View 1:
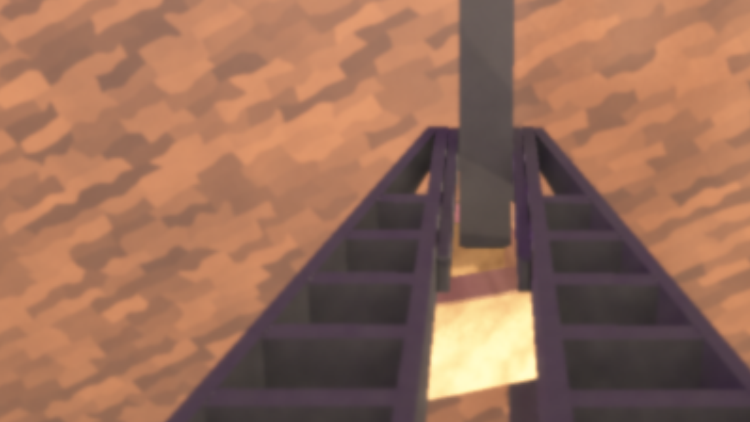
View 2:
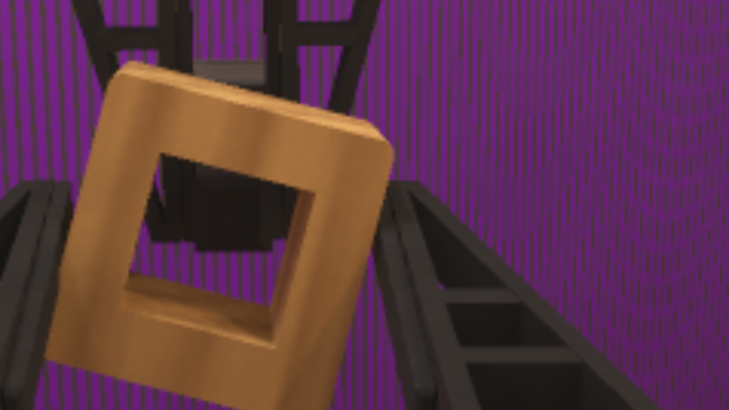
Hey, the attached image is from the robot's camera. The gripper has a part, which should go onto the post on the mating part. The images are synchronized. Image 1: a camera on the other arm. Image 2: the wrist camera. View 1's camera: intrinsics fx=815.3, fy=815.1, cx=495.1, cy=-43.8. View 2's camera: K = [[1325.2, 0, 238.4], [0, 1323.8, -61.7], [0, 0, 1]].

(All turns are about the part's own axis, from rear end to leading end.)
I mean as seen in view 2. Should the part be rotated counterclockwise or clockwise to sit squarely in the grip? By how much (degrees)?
Counterclockwise, 14°
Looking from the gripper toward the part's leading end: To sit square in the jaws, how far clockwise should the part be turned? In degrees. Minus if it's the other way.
-14
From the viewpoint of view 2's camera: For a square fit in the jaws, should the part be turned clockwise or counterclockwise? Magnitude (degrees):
Counterclockwise, 14°
